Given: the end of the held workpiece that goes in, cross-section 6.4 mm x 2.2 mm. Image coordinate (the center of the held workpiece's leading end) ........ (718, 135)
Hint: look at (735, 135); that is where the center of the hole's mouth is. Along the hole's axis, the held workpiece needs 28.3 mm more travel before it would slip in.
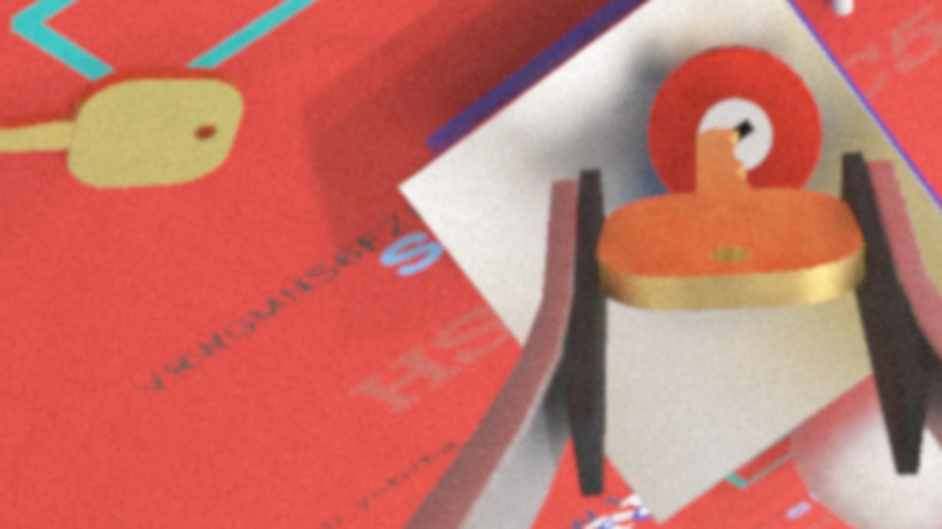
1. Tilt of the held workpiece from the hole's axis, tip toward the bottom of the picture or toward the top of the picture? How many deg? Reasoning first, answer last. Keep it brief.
Tip at (718, 135)
50 mm back along its center line: (730, 255)
If it were straight, that would be at (739, 242)
The difference has a component of 13.7 px toward the bottom of the picture
At about 9.75 px/mm, that's 13.7 / 9.75 = 1.4 mm
Its tail end leans asin(1.4 / 50) = 2° that way, so its tip points toward the top of the picture
Answer: 2 deg up

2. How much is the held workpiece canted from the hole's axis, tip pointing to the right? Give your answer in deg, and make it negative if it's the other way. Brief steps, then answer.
Tip at (718, 135)
50 mm back along its center line: (730, 255)
If it were straight, that would be at (739, 242)
The difference has a component of 9.3 px to the left
At about 9.95 px/mm, that's 9.3 / 9.95 = 0.9 mm
Its tail end leans asin(0.9 / 50) = 1° that way, so its tip points to the right
Answer: +1

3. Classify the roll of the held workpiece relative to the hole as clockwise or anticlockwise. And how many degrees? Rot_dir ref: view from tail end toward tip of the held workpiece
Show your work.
Across its tip, its midline runs from (712, 135) to (725, 134)
Matched to the hole, that would run from (713, 139) to (723, 131)
So it's rolled about 33° clockwise
Answer: 33 deg clockwise

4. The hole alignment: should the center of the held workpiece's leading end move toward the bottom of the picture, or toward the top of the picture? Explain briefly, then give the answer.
Tip at (718, 135), hole at (735, 135)
Gap along the axis ≈ 28.3 mm
Pushed straight in, it lands at (711, 99)
Its miss has a component of 35.9 px toward the top of the picture
Scale that way ≈ 5.79 px/mm
Offset = 35.9 / 5.79 = 6.2 mm
Answer: Down

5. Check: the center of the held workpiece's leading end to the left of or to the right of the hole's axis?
Left

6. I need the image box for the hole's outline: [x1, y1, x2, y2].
[714, 117, 756, 153]

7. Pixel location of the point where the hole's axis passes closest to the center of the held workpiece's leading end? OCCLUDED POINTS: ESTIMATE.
(746, 177)

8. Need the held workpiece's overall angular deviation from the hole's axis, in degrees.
2
